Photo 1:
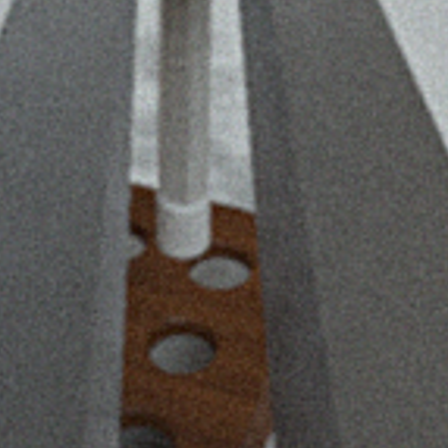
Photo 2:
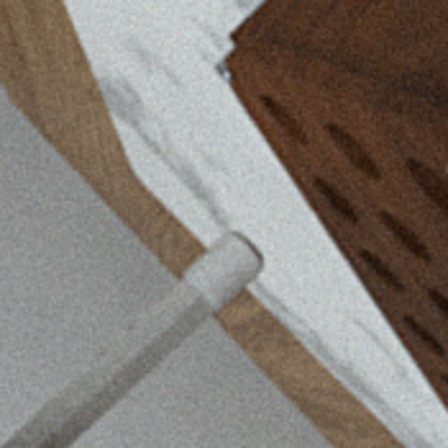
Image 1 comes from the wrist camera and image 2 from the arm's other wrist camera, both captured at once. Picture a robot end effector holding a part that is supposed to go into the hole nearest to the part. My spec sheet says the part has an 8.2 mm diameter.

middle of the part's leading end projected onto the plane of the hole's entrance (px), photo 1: [182, 347]
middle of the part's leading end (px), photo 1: [183, 243]
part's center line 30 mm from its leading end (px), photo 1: [183, 82]
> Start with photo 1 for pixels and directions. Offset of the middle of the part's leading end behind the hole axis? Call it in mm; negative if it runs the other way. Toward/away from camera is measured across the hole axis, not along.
-0.7
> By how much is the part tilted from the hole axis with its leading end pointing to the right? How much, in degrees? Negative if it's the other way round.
0
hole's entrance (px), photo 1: [182, 344]
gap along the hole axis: 19.9 mm
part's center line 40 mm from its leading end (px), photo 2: [59, 423]
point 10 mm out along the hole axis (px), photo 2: [299, 200]
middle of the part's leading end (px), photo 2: [249, 246]
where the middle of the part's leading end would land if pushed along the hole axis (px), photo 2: [353, 152]
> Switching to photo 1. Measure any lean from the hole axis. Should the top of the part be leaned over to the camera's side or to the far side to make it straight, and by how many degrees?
To the far side, 3 degrees.
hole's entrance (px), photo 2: [351, 152]
